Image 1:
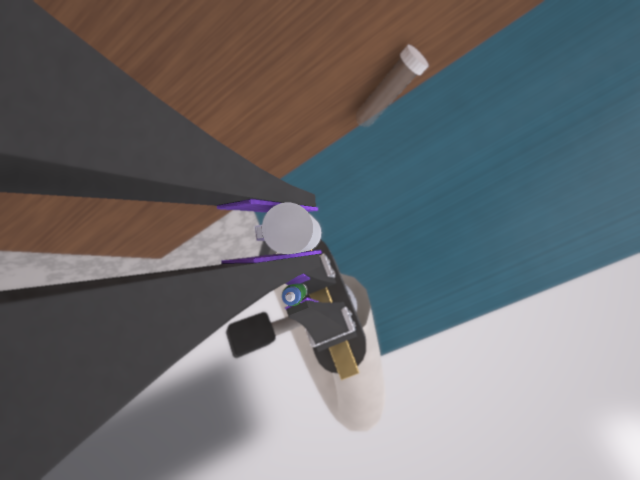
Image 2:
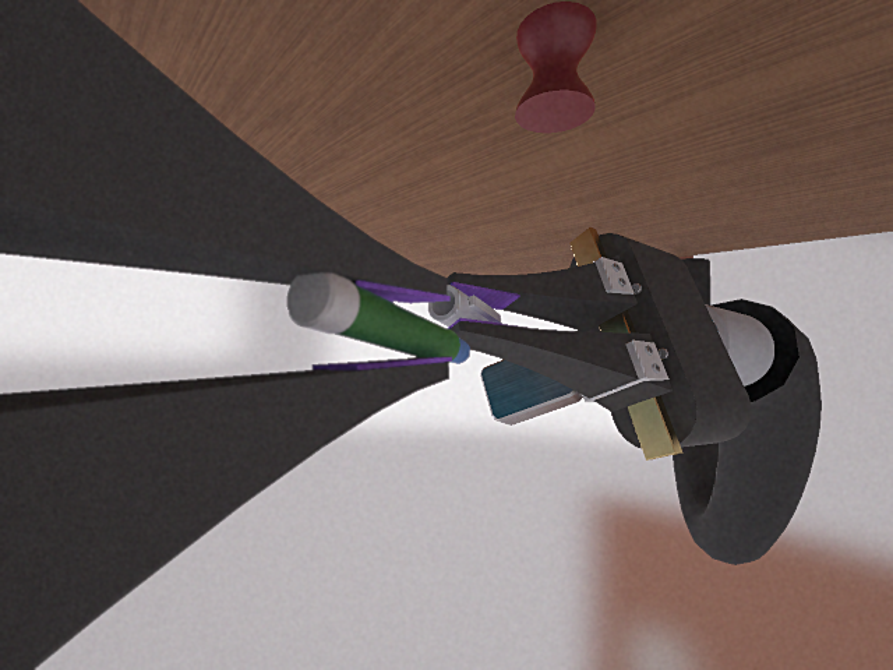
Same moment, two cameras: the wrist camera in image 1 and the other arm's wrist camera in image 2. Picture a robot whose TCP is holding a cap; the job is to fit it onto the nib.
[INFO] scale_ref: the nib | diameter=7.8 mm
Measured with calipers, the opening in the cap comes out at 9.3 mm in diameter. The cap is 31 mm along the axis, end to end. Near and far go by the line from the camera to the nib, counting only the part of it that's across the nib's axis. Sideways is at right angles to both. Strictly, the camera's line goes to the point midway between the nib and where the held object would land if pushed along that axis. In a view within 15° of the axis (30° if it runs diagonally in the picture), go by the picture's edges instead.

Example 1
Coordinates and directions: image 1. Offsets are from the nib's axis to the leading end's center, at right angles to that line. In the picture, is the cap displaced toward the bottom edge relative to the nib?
No
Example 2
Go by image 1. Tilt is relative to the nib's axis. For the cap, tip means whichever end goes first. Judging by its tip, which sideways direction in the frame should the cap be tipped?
Left
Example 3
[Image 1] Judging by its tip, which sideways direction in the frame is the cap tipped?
Right
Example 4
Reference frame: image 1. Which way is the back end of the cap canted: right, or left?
It's canted left.
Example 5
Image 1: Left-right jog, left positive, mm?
5.7 mm
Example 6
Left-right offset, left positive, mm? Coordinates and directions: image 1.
-5.7 mm
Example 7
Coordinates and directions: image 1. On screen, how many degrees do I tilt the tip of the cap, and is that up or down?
6°, down
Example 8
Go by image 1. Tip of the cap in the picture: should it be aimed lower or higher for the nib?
lower
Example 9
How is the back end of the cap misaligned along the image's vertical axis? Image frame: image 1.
Tilted down
